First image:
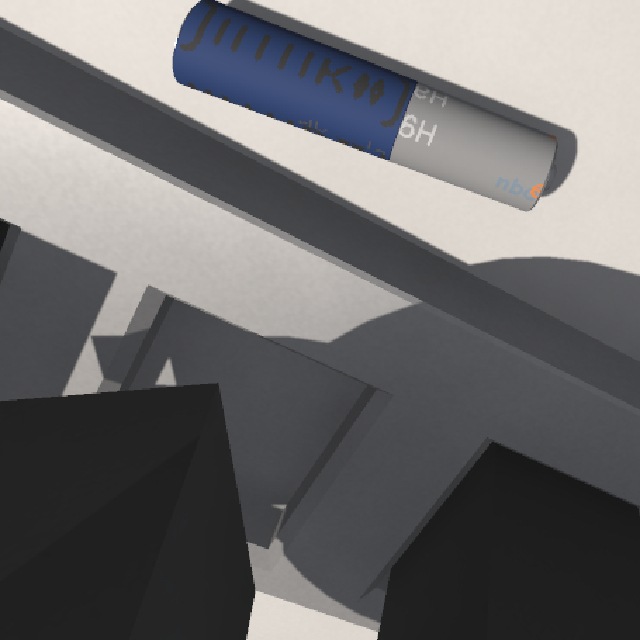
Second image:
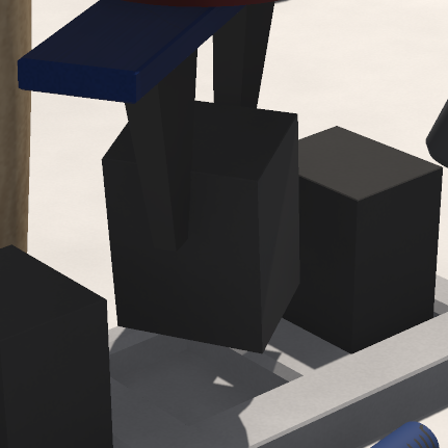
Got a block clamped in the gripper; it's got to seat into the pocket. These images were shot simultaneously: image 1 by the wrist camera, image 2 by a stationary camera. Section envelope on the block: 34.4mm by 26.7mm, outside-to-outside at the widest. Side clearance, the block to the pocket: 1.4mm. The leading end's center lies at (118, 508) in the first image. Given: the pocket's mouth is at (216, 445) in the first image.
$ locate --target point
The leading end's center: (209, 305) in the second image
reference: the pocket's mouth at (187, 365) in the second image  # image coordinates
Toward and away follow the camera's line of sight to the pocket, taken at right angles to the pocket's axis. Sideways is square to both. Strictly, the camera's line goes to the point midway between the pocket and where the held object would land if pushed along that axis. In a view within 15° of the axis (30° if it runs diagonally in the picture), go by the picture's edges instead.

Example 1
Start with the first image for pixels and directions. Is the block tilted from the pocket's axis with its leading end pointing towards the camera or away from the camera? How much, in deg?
Away, 6°
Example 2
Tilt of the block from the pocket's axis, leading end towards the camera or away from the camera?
Away
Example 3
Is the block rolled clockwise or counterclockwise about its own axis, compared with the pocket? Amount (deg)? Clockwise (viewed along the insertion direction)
Counterclockwise, 30°
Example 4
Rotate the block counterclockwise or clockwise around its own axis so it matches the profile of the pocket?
Clockwise
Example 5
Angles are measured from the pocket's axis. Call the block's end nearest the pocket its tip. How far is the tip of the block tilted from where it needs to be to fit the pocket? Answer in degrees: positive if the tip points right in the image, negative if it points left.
-8°
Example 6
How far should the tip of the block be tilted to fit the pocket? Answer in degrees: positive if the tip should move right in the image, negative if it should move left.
+8°
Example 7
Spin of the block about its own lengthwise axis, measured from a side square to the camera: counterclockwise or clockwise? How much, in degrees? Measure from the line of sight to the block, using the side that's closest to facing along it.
Counterclockwise, 26°
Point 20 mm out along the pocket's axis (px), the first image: (146, 575)
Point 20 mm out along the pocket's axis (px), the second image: (186, 289)
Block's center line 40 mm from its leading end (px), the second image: (201, 159)
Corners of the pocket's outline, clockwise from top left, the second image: (88, 356), (186, 316), (291, 375), (190, 419)
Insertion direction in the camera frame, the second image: [0.09, 0.86, 0.50]
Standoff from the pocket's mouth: 14 mm
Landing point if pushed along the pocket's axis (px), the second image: (209, 356)
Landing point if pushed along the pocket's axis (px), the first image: (170, 427)
